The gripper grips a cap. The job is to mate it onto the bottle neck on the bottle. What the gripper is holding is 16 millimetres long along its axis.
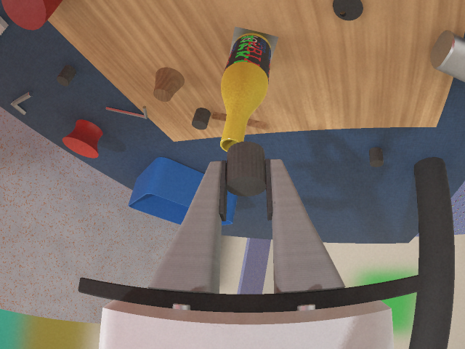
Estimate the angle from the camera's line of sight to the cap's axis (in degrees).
53
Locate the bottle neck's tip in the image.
(231,146)
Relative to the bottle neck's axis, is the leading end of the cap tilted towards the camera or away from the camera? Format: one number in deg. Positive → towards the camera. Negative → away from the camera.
0
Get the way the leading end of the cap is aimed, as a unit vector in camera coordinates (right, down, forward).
[0.02, -0.84, 0.53]
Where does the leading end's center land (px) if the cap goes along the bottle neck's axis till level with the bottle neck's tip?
(247,143)
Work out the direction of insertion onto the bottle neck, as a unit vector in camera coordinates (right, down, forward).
[0.16, -0.82, 0.55]
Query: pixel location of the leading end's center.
(245,153)
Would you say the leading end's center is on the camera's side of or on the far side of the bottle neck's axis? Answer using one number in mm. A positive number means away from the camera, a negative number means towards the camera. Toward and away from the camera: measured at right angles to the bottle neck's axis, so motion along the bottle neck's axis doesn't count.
-4
